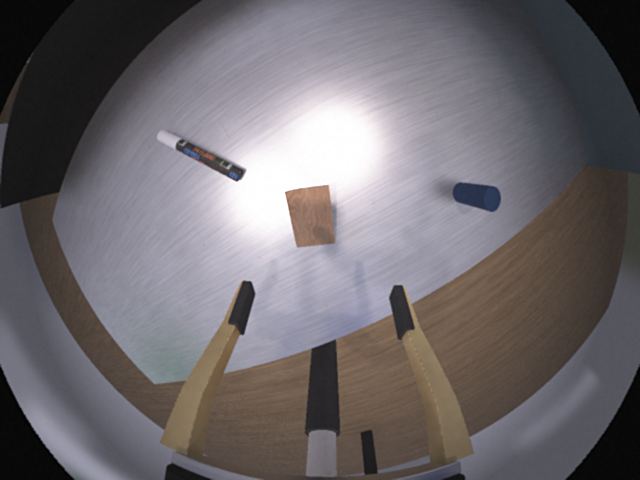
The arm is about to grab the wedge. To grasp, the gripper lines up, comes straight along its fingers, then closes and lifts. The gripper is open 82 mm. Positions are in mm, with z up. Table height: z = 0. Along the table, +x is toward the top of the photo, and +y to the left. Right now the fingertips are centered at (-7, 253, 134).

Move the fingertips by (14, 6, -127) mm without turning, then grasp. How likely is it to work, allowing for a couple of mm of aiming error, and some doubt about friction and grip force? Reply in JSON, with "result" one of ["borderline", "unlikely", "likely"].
{"result": "likely"}

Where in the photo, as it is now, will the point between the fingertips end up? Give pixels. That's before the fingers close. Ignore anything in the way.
(318, 222)

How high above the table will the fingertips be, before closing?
7 mm
